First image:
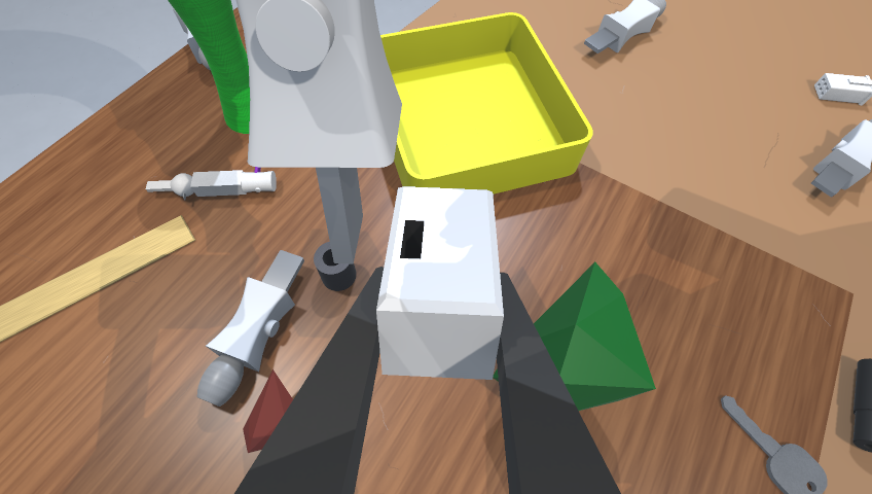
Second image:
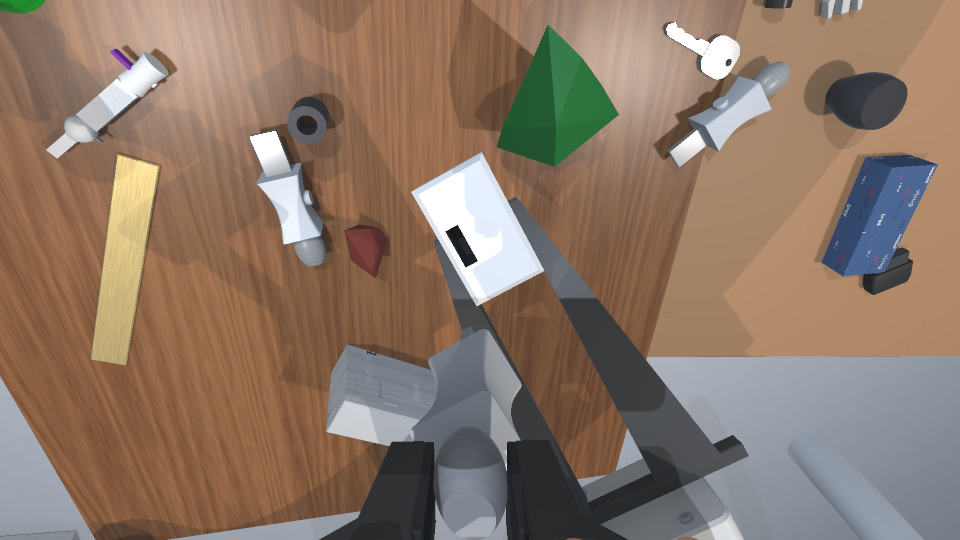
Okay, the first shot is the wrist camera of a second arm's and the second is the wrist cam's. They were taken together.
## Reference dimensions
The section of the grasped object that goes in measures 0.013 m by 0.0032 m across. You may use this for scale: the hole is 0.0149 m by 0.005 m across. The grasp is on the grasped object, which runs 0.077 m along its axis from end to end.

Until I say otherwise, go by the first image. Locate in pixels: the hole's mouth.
(412, 238)
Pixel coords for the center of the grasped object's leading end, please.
(349, 239)
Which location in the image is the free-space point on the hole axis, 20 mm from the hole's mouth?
(411, 170)
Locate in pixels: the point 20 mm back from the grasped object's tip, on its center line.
(333, 138)
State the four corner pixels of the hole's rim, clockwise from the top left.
(405, 220), (424, 220), (420, 259), (399, 258)
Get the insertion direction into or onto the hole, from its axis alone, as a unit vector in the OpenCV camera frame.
[-0.02, 0.75, 0.66]
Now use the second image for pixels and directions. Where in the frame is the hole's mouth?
(461, 246)
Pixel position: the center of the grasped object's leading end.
(476, 344)
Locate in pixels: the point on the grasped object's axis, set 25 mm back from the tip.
(474, 379)
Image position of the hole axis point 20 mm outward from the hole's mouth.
(460, 258)
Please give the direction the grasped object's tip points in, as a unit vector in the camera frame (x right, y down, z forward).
[0.01, -0.24, 0.97]
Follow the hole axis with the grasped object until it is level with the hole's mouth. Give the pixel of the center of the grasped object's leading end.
(476, 321)
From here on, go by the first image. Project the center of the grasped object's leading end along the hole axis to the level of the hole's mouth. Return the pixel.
(360, 319)
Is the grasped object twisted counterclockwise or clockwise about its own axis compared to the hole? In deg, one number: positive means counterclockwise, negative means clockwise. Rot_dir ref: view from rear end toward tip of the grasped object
1.7
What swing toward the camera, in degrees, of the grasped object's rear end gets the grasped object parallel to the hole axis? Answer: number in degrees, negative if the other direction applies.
0.2
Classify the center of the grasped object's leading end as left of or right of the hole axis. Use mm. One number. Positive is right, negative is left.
-13.1
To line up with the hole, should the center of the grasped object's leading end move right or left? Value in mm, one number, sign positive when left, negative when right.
-13.1
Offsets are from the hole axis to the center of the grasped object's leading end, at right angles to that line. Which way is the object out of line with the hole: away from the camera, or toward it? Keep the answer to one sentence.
It is out of line toward the camera.
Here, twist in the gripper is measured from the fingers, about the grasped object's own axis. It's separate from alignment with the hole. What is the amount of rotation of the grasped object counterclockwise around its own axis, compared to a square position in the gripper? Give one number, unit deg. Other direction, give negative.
30.4
